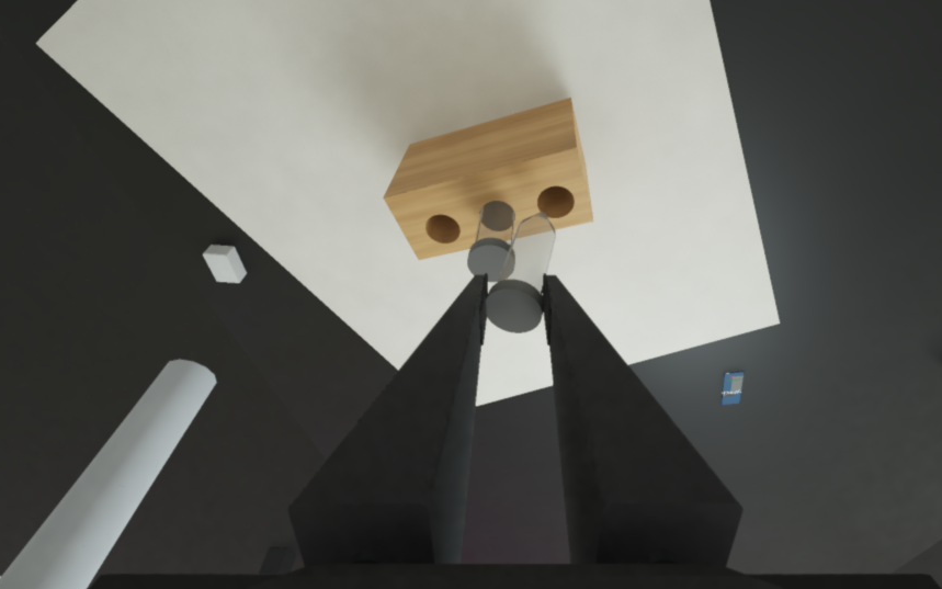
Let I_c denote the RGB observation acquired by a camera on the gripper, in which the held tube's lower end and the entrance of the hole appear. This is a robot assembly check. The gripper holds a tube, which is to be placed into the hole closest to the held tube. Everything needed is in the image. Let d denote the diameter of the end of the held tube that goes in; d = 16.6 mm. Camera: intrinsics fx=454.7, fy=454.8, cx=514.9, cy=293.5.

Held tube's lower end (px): (541, 215)
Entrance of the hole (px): (555, 202)
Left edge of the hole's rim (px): (537, 203)
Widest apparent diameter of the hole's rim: 38 px
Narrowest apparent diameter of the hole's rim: 32 px
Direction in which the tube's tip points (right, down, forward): [0.20, -0.63, 0.75]
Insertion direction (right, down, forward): [0.05, -0.68, 0.73]
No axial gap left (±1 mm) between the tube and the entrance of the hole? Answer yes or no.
No
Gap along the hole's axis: 10.6 mm
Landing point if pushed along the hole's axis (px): (541, 203)
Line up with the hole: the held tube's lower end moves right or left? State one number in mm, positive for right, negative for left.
6.3
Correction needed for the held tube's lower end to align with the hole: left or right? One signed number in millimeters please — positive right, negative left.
6.3
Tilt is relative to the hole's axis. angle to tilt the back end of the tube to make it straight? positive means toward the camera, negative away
-3°
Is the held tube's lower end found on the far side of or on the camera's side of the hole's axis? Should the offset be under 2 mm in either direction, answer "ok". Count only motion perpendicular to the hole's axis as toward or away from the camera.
ok
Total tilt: 9°
